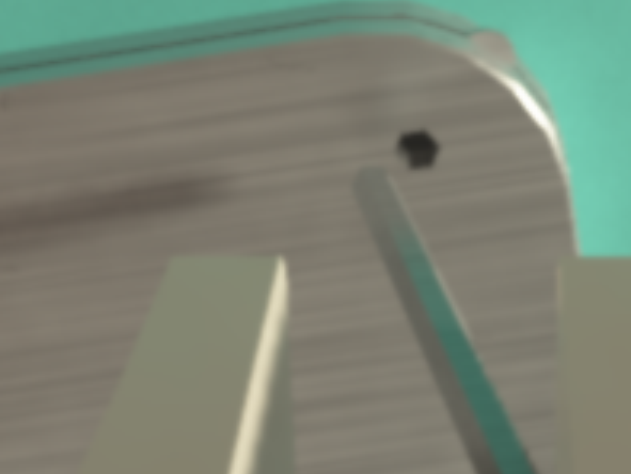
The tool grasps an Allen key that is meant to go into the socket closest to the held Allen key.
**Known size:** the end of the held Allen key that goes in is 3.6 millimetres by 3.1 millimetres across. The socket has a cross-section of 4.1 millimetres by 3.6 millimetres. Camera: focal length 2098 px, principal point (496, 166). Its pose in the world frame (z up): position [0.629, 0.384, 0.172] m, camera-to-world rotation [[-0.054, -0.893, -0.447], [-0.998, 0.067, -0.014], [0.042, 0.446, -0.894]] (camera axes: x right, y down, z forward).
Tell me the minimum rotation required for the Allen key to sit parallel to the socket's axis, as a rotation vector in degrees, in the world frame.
[-10, -7, 0]
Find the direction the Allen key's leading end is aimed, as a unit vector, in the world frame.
[-0.11, 0.17, -0.98]
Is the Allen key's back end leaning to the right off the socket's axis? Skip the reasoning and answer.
yes
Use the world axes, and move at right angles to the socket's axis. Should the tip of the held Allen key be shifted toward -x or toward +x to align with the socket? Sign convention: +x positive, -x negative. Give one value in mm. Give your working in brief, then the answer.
Move to the right ≈ 3.7 mm, along [-0.08, -1.00, 0.00]
Move away from the viewer ≈ 0.2 mm, along [-1.00, 0.08, 0.00]
x: 3.7 × -0.08 + 0.2 × -1.0 = -0.5 mm
Answer: -0.5
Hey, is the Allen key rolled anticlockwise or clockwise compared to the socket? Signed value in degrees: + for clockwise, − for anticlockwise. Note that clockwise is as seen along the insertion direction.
8
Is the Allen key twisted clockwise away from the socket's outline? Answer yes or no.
Yes
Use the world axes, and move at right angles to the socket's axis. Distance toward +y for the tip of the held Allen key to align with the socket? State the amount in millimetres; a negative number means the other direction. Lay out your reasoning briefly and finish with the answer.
Move to the right ≈ 3.7 mm, along [-0.08, -1.00, 0.00]
Move away from the viewer ≈ 0.2 mm, along [-1.00, 0.08, 0.00]
y: 3.7 × -1.0 + 0.2 × 0.08 = -3.7 mm
Answer: -3.7
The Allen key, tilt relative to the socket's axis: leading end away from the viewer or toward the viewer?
away
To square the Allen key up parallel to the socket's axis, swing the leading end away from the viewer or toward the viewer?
toward
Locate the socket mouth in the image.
(416, 150)
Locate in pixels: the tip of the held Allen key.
(372, 183)
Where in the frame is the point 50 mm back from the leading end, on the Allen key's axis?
(500, 460)
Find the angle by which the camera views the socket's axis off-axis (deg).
26°
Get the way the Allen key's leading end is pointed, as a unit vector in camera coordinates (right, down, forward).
[-0.21, -0.32, 0.92]
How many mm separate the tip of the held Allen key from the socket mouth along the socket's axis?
6.6 mm
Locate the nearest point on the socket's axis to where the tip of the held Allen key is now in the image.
(417, 185)
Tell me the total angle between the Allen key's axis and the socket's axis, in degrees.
12°
